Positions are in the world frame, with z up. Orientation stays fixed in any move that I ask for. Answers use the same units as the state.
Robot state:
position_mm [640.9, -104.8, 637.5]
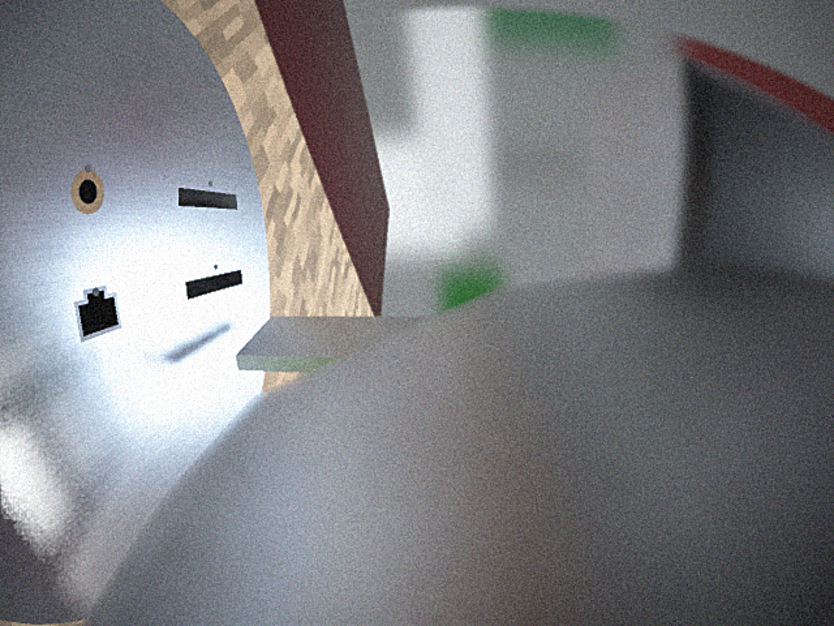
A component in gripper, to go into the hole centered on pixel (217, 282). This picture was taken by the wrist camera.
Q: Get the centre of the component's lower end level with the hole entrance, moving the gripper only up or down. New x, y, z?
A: [640.9, -104.8, 624.8]
